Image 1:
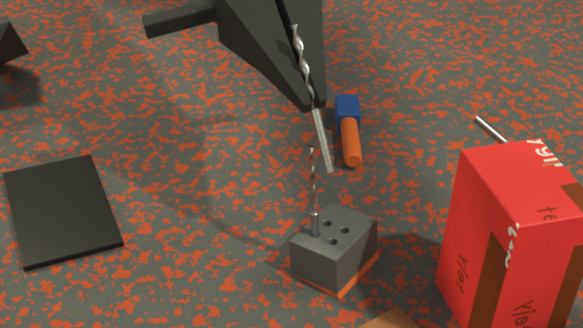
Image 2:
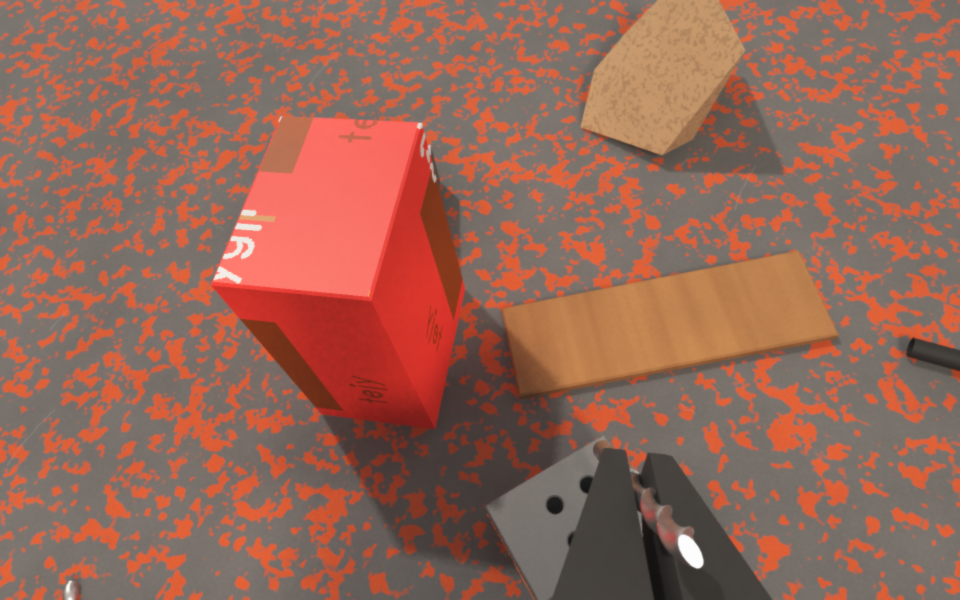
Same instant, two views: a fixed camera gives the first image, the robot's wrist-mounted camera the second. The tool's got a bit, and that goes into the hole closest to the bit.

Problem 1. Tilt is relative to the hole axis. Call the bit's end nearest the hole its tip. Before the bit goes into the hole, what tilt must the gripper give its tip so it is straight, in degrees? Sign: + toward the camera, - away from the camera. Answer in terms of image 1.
-19.8°
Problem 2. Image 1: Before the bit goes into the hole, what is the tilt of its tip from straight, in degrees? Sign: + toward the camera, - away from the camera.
+19.8°
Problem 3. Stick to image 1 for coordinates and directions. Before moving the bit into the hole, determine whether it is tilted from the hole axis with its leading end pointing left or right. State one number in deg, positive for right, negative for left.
11.6
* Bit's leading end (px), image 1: (330, 172)
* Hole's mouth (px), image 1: (332, 241)
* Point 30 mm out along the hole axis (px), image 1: (330, 187)
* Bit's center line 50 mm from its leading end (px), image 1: (301, 57)
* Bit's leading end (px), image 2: (602, 449)
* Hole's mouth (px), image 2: (588, 484)
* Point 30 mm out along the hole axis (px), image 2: (598, 458)
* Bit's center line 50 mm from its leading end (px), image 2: (661, 517)
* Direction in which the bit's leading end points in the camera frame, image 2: [0.02, 0.04, 1.00]
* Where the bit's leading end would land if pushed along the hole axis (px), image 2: (588, 484)
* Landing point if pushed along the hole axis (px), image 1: (332, 241)
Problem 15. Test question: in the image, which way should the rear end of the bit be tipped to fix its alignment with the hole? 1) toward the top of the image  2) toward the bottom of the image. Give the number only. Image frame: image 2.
1
